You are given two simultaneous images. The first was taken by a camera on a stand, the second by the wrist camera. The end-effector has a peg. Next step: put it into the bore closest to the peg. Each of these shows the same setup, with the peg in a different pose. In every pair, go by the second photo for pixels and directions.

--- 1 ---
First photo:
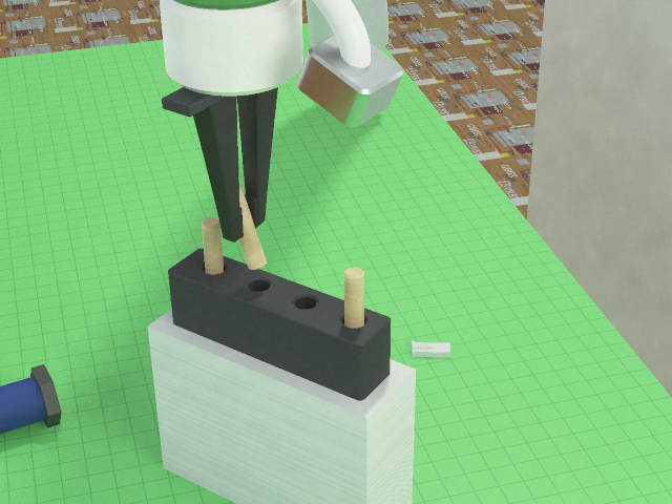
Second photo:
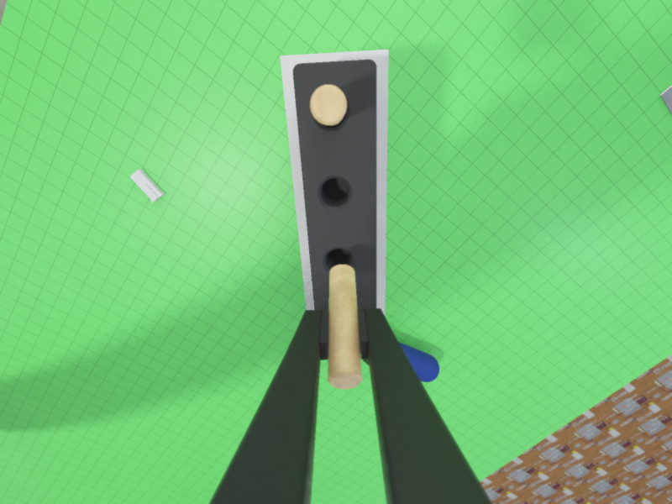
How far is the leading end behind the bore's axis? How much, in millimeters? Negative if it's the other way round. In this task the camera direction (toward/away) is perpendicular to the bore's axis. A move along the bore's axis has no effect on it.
-1

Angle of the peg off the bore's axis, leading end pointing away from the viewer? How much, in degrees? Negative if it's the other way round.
-19

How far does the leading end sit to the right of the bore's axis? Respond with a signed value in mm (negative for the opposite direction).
+1

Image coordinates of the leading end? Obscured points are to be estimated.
[342, 272]

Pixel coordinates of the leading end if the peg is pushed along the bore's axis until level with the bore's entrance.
[341, 259]

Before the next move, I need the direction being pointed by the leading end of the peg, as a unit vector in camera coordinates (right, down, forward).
[0.00, -0.67, 0.75]

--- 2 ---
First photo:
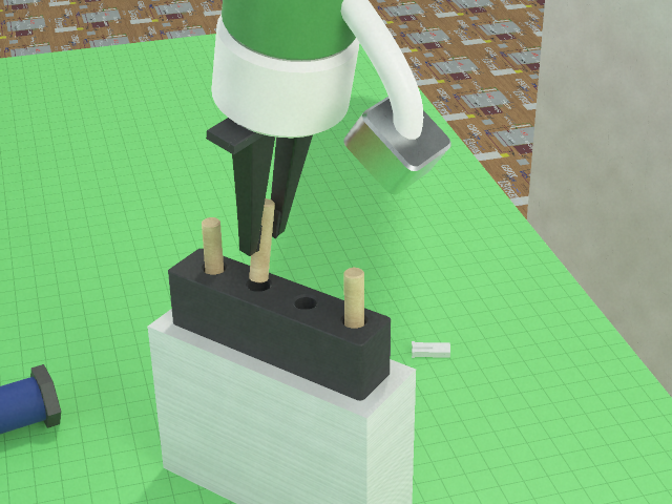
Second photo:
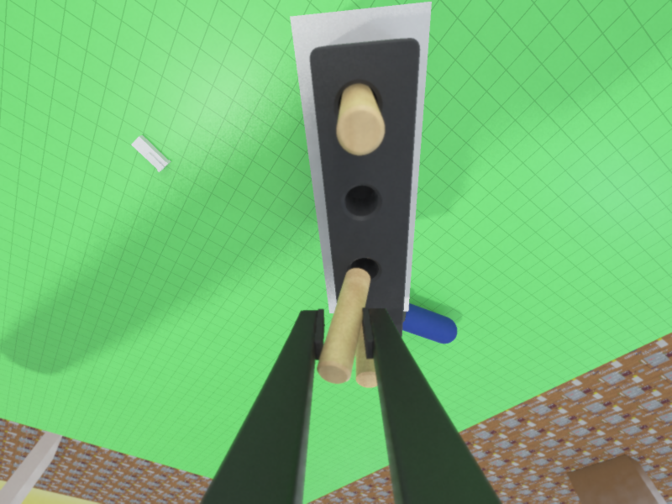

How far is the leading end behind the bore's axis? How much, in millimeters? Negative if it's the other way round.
+2

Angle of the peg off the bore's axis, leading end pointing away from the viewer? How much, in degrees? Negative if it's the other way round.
+1

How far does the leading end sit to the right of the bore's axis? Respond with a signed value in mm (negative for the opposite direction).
-3

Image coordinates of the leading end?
[358, 277]

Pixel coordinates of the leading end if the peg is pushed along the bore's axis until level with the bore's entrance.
[358, 275]

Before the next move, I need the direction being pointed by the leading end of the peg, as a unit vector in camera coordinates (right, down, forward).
[0.22, -0.56, 0.80]
